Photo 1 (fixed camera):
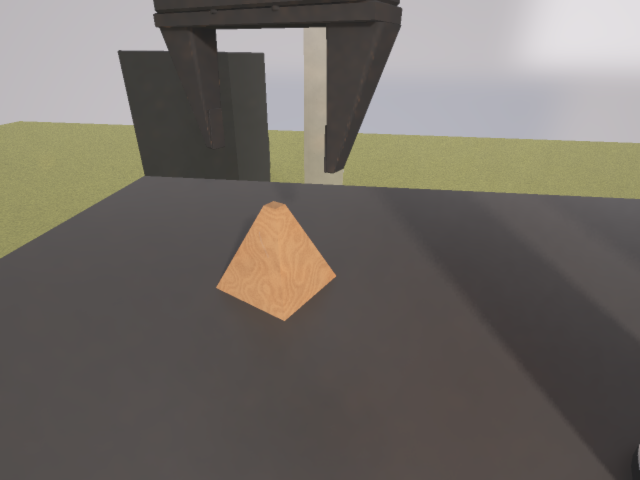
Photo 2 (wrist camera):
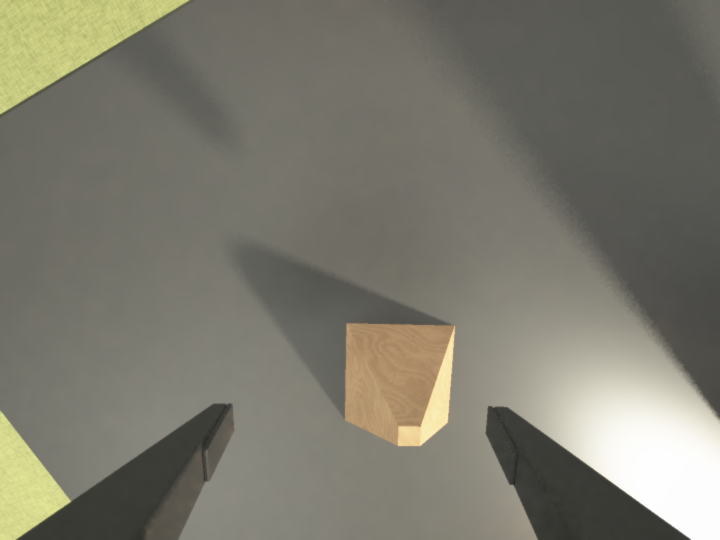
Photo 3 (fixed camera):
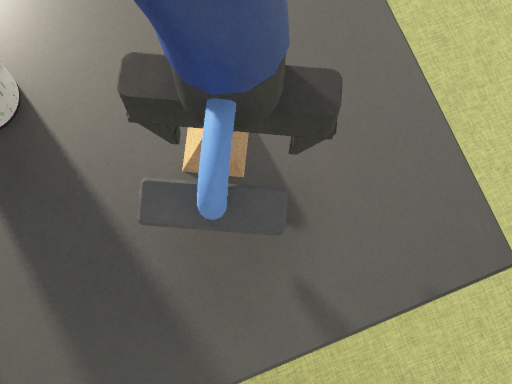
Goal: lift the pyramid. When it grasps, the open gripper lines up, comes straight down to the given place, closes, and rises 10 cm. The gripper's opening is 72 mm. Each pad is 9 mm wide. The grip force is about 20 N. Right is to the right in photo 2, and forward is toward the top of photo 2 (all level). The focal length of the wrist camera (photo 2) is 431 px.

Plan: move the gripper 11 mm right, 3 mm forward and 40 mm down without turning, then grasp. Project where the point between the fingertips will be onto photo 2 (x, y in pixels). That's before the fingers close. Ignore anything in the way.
(389, 351)

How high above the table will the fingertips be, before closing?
21 mm

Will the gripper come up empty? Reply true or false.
true

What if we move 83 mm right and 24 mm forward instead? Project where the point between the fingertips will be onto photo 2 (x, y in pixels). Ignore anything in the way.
(665, 338)

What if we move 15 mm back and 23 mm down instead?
(360, 418)
